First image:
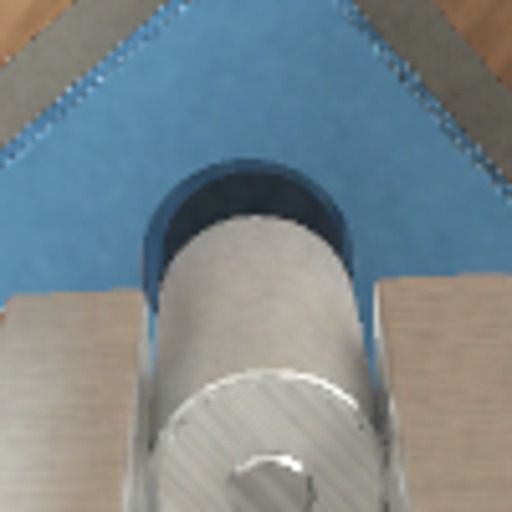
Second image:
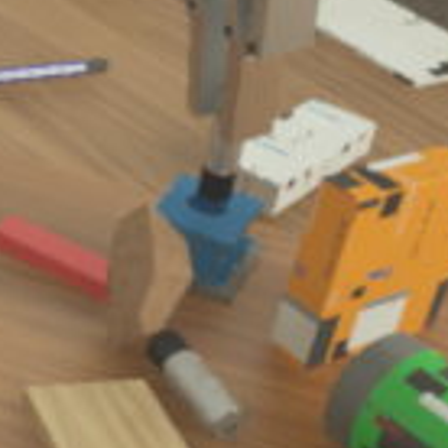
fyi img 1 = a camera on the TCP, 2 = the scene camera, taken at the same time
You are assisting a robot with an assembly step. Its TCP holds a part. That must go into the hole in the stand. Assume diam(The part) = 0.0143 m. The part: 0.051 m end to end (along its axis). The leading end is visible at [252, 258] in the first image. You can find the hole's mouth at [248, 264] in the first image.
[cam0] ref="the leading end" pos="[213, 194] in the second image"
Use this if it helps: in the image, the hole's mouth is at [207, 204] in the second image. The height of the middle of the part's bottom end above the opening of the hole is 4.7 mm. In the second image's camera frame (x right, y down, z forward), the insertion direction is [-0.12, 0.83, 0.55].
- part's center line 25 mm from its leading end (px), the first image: [259, 356]
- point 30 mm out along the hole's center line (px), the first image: [245, 361]
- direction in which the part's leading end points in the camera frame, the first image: [-0.06, -0.29, 0.96]
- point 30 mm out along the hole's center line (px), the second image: [224, 140]
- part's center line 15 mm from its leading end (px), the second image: [221, 163]
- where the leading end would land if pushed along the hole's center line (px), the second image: [211, 204]
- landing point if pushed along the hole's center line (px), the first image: [252, 245]
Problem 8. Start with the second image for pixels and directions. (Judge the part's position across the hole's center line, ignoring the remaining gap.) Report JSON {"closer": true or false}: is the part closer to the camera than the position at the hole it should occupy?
{"closer": false}
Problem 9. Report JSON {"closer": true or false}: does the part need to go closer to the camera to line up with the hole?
{"closer": true}
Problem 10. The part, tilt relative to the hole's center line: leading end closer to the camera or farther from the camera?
farther
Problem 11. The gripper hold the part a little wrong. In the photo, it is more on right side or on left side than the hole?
Right side
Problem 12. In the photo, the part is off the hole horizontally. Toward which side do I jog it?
The left side
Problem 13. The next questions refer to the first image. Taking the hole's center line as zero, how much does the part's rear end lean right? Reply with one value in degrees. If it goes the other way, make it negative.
1
